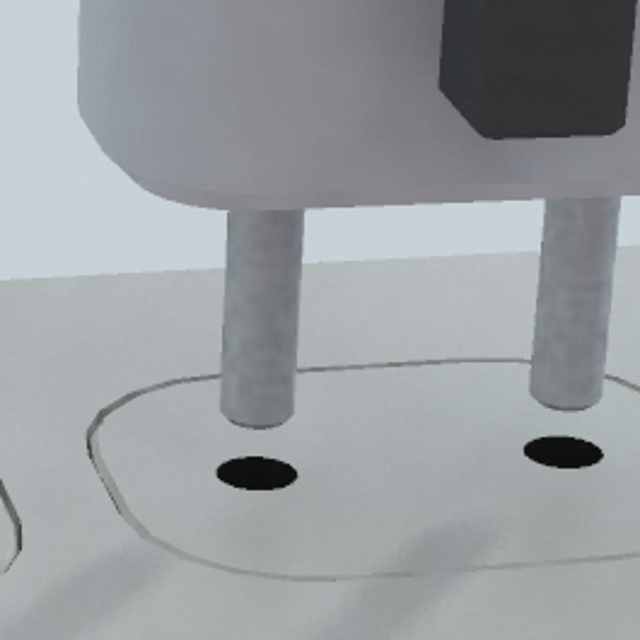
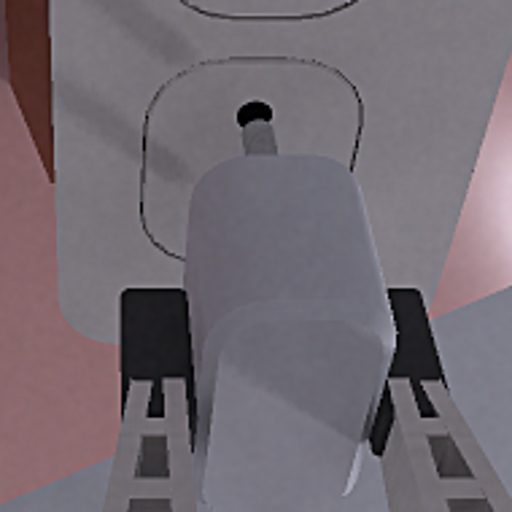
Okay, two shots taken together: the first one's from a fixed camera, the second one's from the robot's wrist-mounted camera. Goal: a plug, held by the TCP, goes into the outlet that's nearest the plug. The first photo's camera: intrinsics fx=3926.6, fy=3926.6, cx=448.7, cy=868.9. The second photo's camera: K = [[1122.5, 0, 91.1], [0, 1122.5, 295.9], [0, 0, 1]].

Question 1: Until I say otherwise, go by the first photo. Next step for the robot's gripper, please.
It's lined up and straight, so guide it straight in.

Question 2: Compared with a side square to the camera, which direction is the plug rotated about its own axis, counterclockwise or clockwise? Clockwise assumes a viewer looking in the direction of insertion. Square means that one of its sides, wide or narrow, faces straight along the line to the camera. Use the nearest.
counterclockwise
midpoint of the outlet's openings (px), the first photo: (411, 462)
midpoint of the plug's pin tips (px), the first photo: (412, 409)
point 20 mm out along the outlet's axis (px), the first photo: (430, 140)
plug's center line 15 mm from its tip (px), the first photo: (429, 166)
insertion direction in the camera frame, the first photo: [-0.06, 0.87, 0.50]
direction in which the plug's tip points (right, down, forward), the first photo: [-0.07, 0.87, 0.50]
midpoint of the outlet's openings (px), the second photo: (247, 170)
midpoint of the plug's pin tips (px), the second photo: (250, 185)
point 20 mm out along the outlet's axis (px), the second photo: (263, 268)
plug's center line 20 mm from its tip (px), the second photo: (265, 287)
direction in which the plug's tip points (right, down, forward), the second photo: [0.00, -0.72, 0.69]
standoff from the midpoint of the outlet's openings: 3.5 mm
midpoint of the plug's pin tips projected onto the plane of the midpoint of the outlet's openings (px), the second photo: (247, 169)
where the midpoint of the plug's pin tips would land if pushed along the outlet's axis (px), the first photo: (409, 462)

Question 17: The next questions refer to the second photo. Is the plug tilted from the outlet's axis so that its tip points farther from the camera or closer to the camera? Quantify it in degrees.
0.5° closer
